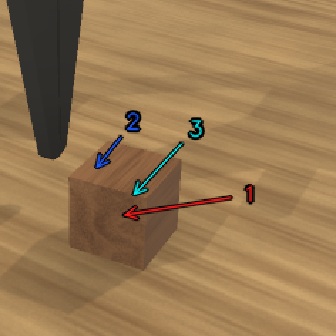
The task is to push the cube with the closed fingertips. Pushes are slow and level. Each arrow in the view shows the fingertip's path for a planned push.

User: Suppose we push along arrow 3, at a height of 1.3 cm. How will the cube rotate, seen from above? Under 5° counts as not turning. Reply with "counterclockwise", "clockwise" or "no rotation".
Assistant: no rotation
